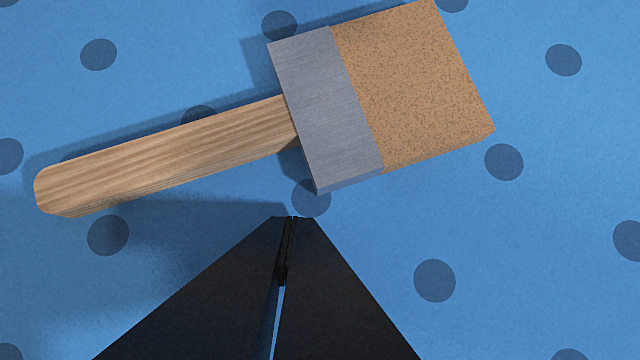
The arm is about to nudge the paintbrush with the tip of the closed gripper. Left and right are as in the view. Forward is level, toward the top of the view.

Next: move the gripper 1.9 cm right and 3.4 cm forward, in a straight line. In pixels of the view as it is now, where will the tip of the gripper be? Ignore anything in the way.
[343, 137]

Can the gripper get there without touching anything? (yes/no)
no
